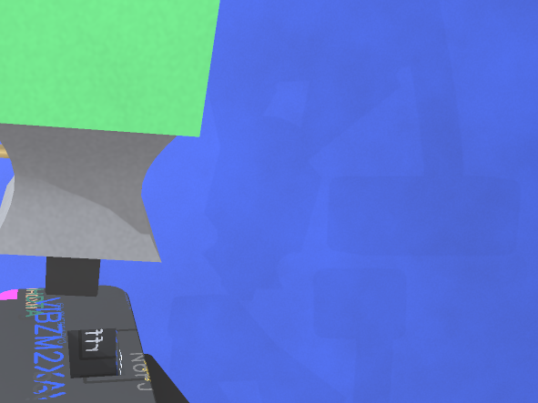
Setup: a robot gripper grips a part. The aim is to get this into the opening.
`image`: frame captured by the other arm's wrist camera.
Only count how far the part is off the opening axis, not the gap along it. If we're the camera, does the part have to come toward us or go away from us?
away from us

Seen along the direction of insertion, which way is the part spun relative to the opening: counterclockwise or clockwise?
It's spun clockwise.

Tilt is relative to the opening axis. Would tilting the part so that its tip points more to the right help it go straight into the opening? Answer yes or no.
yes

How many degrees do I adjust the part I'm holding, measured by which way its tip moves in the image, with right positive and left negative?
5°

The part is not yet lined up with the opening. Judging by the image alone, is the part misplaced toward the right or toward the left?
Toward the left
